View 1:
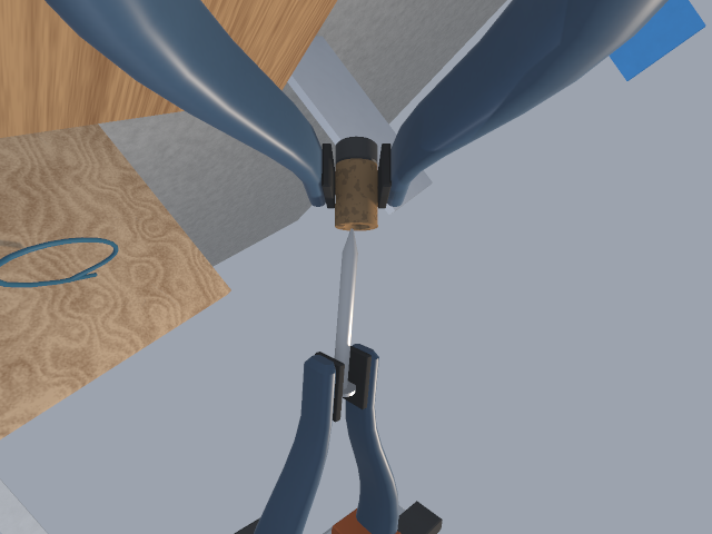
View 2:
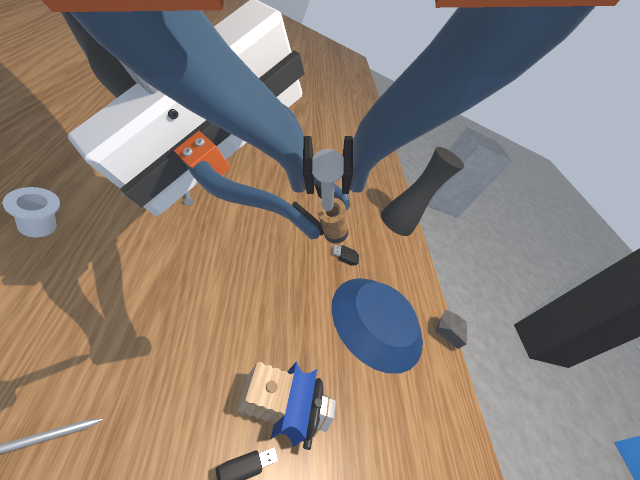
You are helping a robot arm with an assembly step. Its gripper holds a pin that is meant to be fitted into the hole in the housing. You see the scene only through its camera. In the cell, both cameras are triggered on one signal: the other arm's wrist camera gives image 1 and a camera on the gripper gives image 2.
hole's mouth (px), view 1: (356, 227)
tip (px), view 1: (352, 228)
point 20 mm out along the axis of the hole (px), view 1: (356, 297)
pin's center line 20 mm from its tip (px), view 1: (346, 298)
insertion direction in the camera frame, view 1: [0.00, -1.00, 0.08]
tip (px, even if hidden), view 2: (327, 209)
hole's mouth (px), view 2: (331, 209)
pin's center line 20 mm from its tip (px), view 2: (327, 195)
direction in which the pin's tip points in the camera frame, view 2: [0.02, 0.16, 0.99]
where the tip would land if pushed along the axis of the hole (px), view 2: (327, 210)
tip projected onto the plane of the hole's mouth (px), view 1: (352, 226)

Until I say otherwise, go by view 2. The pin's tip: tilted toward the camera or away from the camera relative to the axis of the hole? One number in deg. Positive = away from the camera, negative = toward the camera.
+14

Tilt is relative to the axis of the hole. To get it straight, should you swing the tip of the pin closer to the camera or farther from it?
closer

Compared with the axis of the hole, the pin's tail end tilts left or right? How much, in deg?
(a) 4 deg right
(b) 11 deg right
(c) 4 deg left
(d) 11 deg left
a

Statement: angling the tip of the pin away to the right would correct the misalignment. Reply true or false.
true

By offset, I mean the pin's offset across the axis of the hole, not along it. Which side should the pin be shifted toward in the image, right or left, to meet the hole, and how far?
Right, 1.5 mm

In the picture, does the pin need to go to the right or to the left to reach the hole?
It needs to go to the right.

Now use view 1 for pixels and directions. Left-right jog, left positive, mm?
-1.2 mm
